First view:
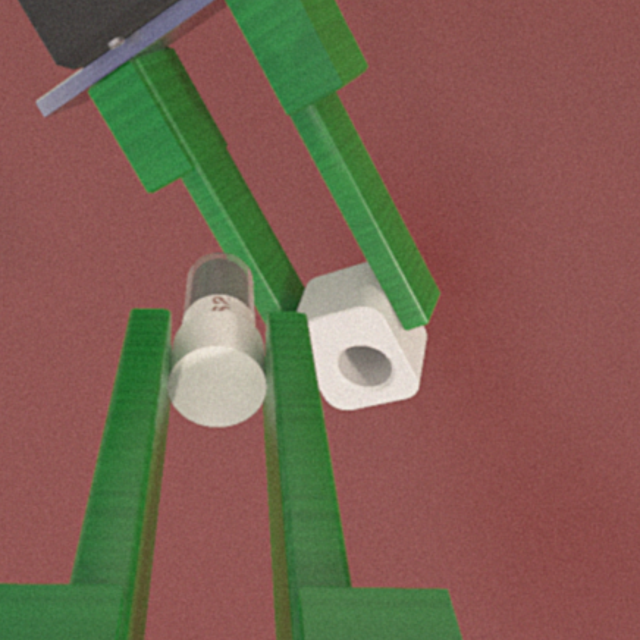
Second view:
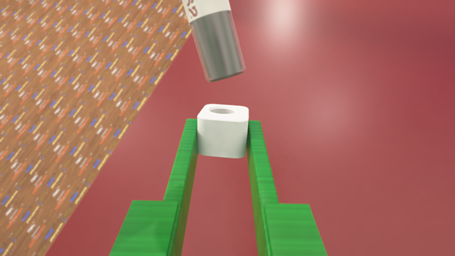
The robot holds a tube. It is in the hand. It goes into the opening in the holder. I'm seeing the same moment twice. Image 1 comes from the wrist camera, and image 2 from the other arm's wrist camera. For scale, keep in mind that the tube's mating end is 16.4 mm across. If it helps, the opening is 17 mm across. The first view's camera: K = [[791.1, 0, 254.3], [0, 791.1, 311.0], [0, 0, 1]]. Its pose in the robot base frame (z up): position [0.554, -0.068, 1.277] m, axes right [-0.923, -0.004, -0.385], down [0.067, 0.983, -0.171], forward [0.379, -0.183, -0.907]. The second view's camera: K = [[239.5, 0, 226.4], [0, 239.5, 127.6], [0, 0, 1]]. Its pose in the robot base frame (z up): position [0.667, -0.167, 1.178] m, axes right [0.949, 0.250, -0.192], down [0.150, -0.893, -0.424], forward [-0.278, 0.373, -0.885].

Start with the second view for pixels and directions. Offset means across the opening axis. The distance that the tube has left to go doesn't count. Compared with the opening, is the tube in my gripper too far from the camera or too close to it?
It's too close to the camera.
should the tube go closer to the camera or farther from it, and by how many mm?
farther from the camera, 60.4 mm
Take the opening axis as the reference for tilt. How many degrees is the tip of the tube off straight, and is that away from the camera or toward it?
2.4°, toward the camera
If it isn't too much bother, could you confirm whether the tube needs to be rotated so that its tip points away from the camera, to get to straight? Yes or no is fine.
Yes
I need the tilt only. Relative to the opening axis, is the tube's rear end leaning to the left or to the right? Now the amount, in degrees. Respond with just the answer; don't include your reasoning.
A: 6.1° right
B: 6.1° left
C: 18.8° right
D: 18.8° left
D
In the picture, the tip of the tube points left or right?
right
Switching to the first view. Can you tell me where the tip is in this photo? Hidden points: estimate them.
(220, 280)
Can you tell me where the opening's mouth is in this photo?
(363, 369)
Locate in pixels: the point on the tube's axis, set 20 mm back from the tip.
(219, 320)
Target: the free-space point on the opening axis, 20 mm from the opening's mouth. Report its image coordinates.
(352, 414)
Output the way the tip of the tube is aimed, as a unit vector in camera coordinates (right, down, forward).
[-0.03, -0.50, 0.87]
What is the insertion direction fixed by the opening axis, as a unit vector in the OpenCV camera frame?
[0.27, -0.60, 0.75]
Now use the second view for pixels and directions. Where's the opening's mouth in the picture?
(222, 110)
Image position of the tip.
(226, 76)
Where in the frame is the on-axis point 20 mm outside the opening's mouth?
(223, 80)
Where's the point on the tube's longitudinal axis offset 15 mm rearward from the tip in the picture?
(216, 38)
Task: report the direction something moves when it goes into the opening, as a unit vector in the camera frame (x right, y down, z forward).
[-0.05, 0.94, 0.33]
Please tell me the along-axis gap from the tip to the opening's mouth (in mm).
30.3
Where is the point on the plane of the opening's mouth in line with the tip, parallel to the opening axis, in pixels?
(223, 145)
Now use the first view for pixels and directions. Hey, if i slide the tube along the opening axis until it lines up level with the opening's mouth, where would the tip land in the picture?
(252, 218)
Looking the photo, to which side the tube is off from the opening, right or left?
Left
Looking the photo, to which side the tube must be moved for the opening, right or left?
Right
